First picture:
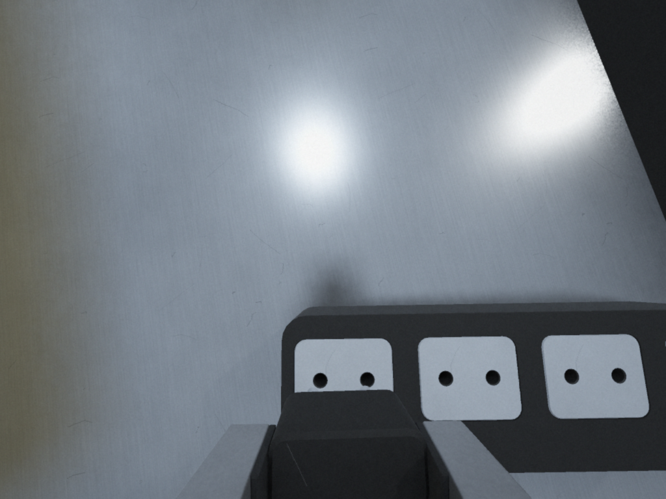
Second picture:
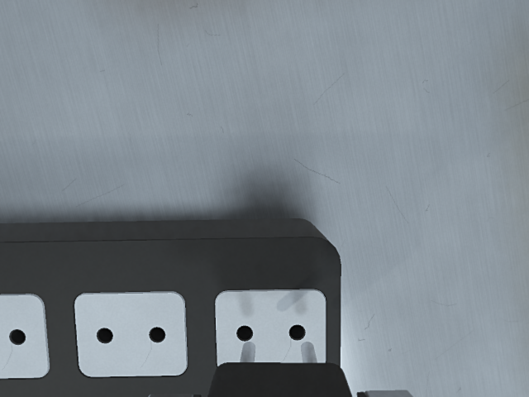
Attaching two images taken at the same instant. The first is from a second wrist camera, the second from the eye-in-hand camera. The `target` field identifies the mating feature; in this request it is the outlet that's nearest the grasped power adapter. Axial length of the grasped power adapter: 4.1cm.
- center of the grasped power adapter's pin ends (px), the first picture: (339, 392)
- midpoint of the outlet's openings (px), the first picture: (343, 380)
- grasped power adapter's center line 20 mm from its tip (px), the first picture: (342, 421)
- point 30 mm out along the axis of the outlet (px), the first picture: (347, 419)
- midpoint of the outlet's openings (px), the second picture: (271, 332)
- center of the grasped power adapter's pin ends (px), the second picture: (278, 346)
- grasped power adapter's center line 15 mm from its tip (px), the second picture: (278, 379)
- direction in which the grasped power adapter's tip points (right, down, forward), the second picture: [0.03, -0.09, 1.00]
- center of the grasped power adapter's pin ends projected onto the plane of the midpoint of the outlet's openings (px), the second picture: (276, 330)
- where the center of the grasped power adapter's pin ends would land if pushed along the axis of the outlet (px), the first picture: (338, 382)

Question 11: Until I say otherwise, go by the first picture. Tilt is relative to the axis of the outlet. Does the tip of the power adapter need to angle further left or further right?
Further right

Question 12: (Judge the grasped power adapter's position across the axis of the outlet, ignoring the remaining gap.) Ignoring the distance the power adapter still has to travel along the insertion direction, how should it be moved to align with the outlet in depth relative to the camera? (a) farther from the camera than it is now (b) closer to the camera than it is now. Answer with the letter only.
b

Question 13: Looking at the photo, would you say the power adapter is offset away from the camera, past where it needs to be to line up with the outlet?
Yes
